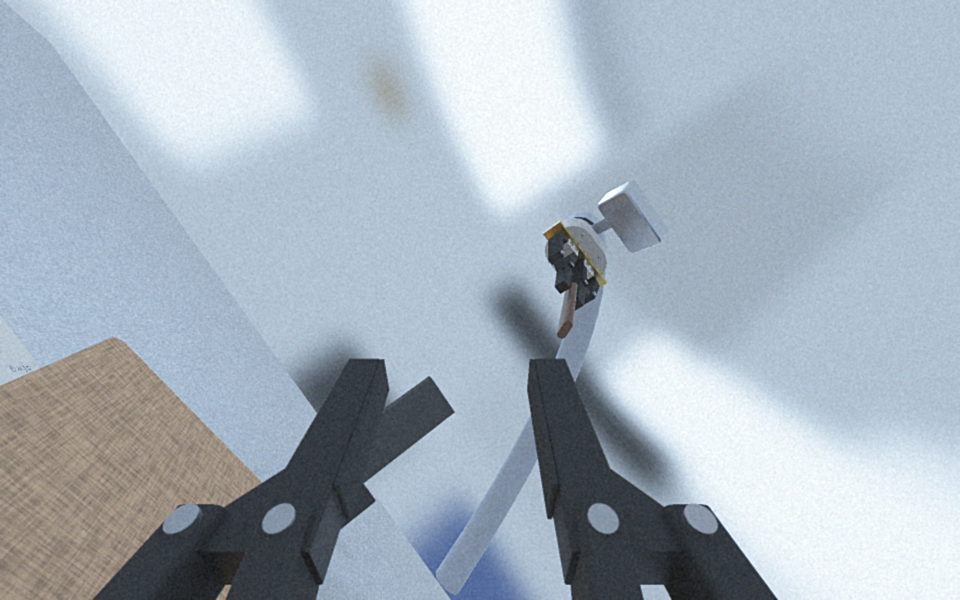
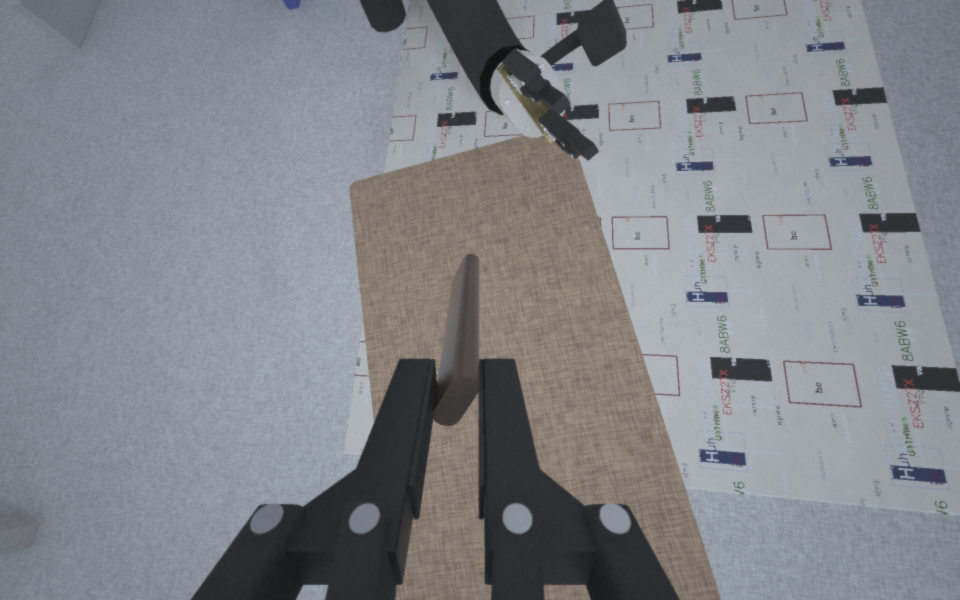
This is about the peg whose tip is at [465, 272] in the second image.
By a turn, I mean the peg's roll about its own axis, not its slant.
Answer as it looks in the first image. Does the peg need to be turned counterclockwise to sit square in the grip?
No

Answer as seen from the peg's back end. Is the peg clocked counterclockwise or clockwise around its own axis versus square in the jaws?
Clockwise

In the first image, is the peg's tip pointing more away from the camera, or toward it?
Toward

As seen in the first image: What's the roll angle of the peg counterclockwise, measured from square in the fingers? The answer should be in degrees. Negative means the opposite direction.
26

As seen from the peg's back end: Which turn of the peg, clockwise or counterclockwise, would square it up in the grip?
Counterclockwise
